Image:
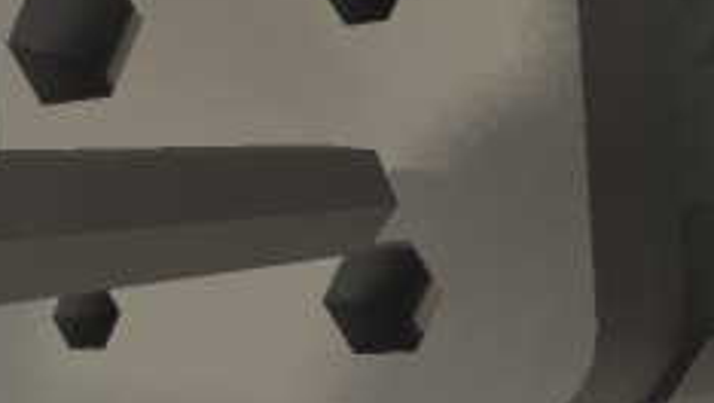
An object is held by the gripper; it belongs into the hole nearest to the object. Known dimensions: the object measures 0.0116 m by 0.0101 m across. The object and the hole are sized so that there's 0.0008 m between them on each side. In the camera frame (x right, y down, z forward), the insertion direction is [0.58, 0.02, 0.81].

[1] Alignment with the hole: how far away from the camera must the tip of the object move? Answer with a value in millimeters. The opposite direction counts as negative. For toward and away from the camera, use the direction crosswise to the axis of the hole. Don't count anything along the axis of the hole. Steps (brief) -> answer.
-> Leading end at (342, 198), hole at (381, 297)
Gap along the axis ≈ 15.0 mm
Pushed straight in, it lands at (400, 205)
Its miss has a component of 11.6 px towards the camera
Scale that way ≈ 9.11 px/mm
Offset = 11.6 / 9.11 = 1.3 mm
Final answer: +1.3

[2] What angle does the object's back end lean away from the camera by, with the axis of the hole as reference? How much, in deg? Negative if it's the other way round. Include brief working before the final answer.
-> Leading end at (342, 198)
50 mm back along its center line: (78, 219)
If it were straight, that would be at (76, 165)
The difference has a component of 4.9 px towards the camera
At about 11.3 px/mm, that's 4.9 / 11.3 = 0.4 mm
Its back end leans asin(0.4 / 50) = 0° that way
Final answer: 0

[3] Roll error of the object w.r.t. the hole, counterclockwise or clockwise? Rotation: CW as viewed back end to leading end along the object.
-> clockwise

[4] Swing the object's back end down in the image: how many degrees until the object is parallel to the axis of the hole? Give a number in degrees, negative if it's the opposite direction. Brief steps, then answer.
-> Leading end at (342, 198)
50 mm back along its center line: (78, 219)
If it were straight, that would be at (76, 165)
The difference has a component of 53.1 px down in the image
At about 13.23 px/mm, that's 53.1 / 13.23 = 4.0 mm
Its back end leans asin(4.0 / 50) = 5° that way, so its leading end points up in the image
Final answer: -5

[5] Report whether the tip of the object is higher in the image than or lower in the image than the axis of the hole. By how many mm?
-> 9.8 mm higher
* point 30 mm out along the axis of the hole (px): (255, 296)
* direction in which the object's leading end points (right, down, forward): [0.58, -0.06, 0.81]
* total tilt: 5°
